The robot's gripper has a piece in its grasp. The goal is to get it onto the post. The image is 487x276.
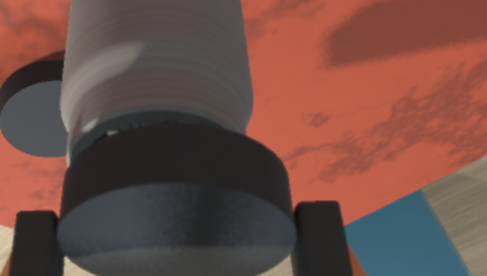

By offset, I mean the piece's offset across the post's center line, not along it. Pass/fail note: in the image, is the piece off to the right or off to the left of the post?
Off to the right
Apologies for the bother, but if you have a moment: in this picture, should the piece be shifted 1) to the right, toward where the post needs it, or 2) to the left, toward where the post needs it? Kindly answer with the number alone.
2
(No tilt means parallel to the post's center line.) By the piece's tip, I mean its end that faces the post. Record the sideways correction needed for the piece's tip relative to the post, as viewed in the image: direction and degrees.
Left, 2°
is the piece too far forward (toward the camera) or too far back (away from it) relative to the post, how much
too far forward, 2.7 mm
